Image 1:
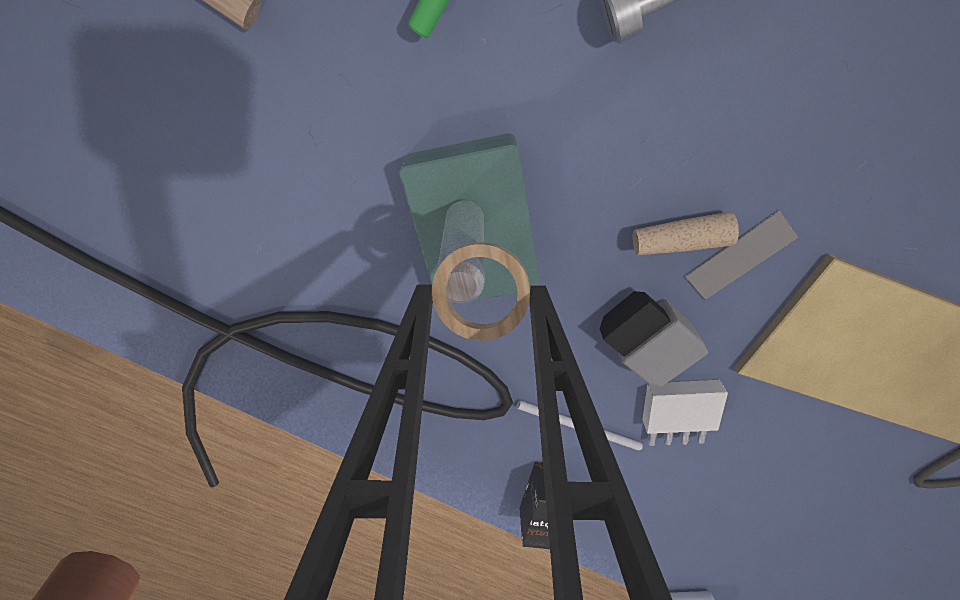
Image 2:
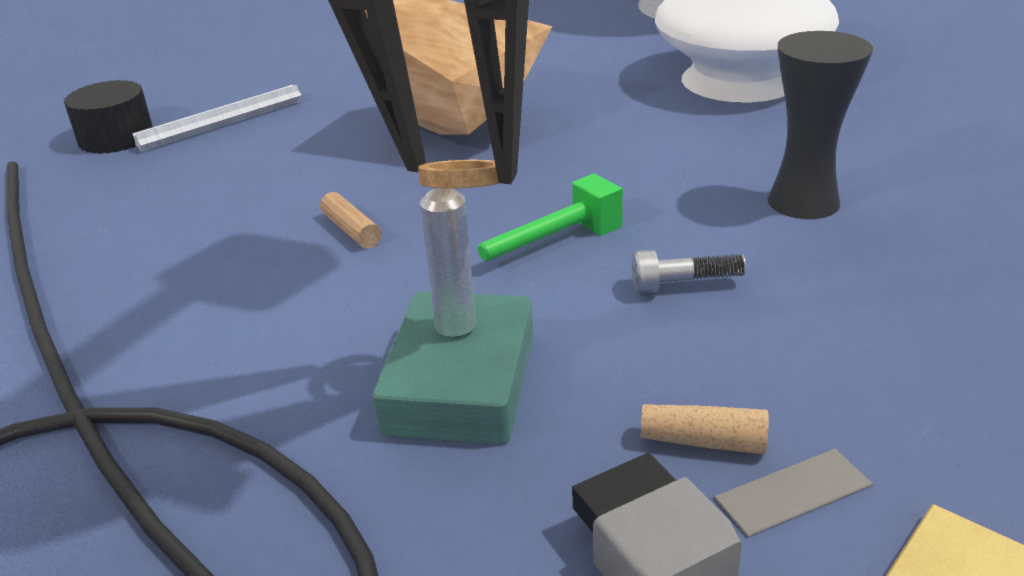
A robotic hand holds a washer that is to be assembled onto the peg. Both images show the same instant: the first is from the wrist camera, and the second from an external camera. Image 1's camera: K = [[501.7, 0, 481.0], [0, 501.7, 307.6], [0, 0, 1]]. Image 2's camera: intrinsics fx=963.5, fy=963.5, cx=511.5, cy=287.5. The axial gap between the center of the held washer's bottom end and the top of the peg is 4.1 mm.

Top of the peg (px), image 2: (441, 194)
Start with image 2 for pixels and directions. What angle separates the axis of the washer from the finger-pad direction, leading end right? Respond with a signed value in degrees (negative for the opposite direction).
6
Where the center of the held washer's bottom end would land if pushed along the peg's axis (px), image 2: (463, 194)
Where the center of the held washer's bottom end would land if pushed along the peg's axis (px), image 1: (482, 281)
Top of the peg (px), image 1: (459, 286)
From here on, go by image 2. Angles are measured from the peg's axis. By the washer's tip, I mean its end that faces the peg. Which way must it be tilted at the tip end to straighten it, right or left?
right
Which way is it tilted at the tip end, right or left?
left
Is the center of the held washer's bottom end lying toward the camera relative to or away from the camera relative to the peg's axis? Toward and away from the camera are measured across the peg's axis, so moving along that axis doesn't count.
Toward
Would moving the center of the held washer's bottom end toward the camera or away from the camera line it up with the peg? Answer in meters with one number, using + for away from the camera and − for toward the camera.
0.0012
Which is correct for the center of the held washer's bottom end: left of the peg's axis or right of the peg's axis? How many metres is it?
Right, 0.0061 m
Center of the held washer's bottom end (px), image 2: (462, 182)
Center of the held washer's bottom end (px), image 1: (482, 289)
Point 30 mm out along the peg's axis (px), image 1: (454, 358)
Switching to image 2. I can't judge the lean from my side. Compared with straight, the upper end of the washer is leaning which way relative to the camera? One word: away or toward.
away
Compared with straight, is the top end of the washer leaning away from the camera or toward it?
Away
